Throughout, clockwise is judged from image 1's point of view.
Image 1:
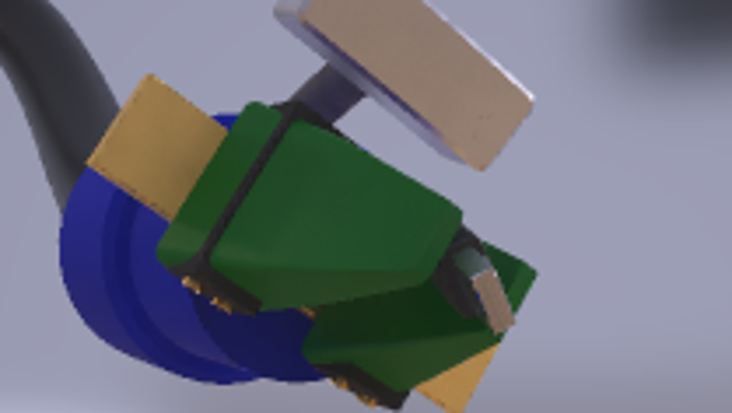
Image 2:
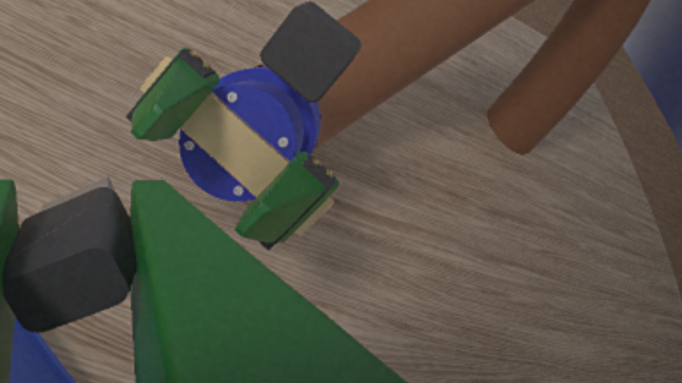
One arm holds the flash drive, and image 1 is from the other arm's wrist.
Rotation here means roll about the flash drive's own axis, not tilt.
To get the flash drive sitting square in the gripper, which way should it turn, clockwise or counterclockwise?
counterclockwise
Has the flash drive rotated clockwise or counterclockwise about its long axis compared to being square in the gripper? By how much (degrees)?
clockwise, 26°
